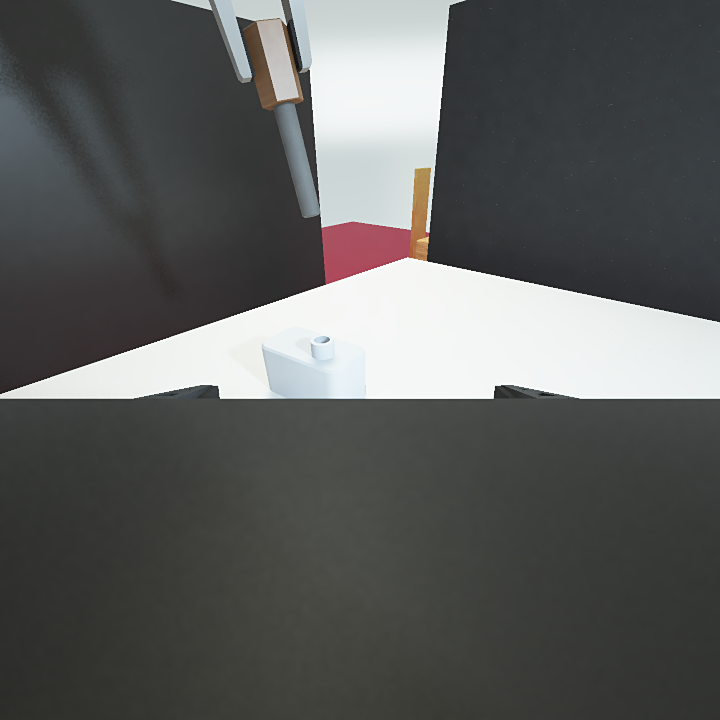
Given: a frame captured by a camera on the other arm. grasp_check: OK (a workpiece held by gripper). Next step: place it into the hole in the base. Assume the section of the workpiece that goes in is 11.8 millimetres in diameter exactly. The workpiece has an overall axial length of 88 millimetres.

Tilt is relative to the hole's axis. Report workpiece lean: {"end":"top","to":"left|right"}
{"end":"top","to":"left"}
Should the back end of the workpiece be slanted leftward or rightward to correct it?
It should be slanted rightward.
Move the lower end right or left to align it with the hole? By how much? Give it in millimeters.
left, 1 mm
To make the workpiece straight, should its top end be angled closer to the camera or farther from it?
It should be angled closer to the camera.
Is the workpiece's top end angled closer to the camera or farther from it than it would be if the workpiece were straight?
It's angled farther from the camera.
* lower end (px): (311, 216)
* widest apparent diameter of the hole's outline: 16 px
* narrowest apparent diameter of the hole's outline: 7 px
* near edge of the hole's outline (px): (322, 343)
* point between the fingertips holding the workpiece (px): (276, 75)
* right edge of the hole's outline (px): (329, 339)
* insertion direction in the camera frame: [0.02, 0.84, 0.54]
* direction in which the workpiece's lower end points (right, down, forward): [0.20, 0.83, 0.52]
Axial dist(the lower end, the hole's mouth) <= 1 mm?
no
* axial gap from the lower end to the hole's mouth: 89 mm
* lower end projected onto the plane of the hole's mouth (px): (322, 340)
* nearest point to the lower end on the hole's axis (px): (310, 215)
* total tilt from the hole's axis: 10°
